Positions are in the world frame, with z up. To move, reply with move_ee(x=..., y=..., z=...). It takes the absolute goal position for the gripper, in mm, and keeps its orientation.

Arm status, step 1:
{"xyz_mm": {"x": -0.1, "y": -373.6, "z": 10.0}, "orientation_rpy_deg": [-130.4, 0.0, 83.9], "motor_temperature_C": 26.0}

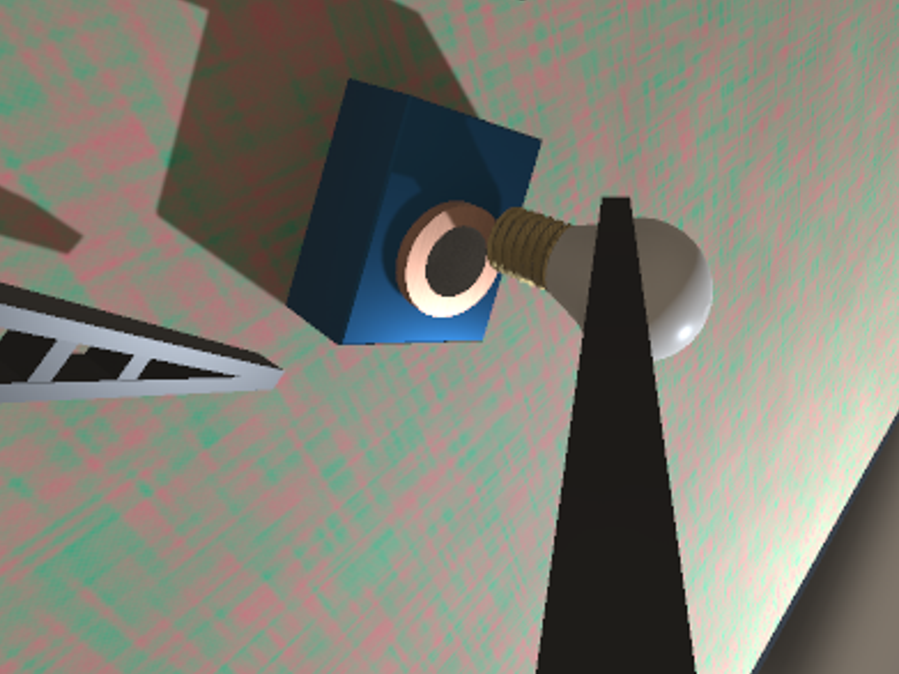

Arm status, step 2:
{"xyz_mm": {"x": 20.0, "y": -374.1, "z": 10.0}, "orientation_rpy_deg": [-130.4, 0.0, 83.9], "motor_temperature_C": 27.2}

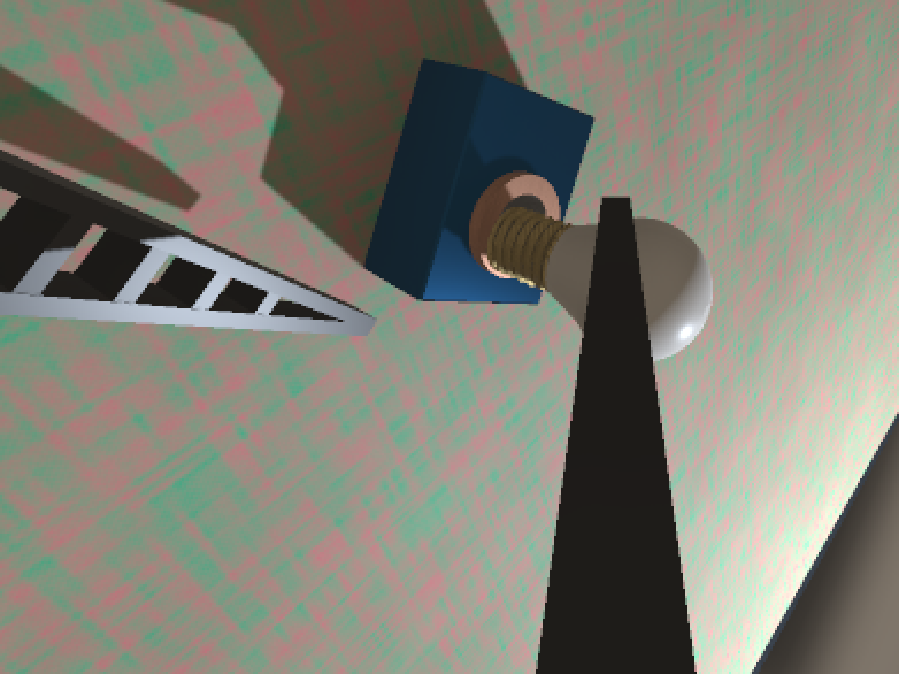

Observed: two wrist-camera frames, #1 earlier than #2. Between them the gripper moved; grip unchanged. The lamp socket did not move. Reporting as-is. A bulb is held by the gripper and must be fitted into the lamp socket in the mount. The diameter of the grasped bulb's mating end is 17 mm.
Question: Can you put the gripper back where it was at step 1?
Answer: move_ee(x=-0.1, y=-373.6, z=10.0)
